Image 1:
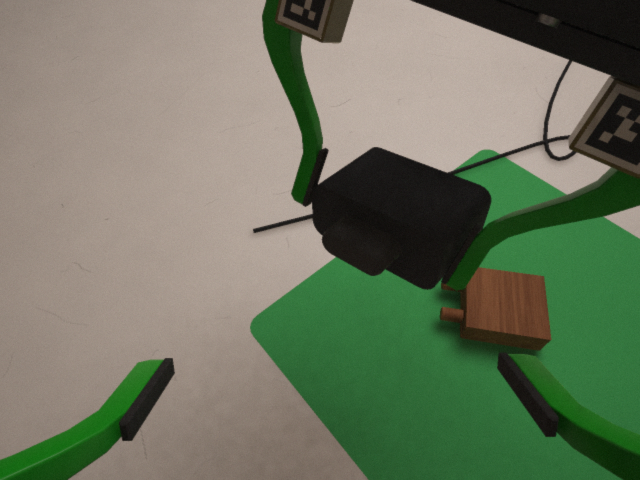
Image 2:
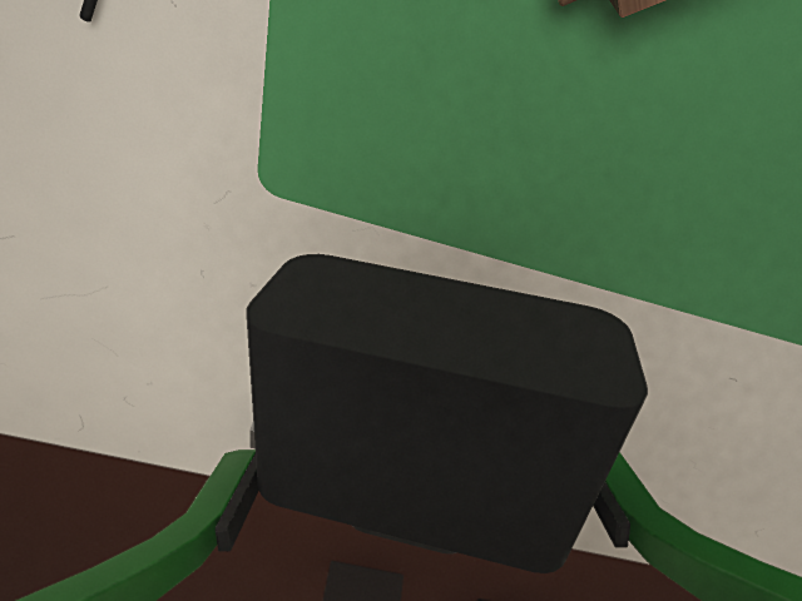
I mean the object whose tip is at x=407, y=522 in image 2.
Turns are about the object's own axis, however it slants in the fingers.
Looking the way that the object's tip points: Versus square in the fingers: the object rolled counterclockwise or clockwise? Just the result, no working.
Clockwise
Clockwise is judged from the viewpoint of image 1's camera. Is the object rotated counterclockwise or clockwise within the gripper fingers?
Counterclockwise
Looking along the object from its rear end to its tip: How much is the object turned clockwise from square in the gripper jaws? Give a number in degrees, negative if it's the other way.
11
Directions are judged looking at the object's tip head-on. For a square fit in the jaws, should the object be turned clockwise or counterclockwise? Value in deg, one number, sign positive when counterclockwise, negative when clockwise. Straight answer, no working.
-11
